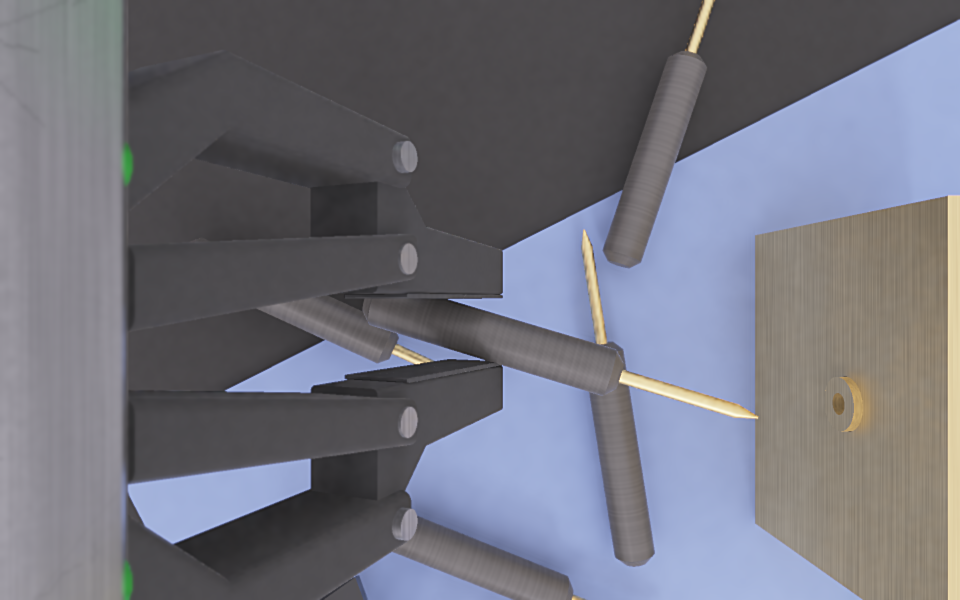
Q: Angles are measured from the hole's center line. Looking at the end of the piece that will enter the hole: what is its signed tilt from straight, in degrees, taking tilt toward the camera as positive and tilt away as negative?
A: 7°
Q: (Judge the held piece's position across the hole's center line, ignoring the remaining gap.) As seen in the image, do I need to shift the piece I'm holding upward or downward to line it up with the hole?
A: upward
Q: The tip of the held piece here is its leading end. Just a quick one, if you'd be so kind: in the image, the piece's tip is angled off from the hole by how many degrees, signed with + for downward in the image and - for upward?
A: +18°
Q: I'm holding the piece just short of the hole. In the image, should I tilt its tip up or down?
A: Up
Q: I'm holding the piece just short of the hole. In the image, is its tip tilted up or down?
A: Down
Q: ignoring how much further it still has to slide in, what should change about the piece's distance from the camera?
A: make it closer
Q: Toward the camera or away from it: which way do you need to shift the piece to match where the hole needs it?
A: Toward
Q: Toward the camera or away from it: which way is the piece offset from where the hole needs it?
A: Away
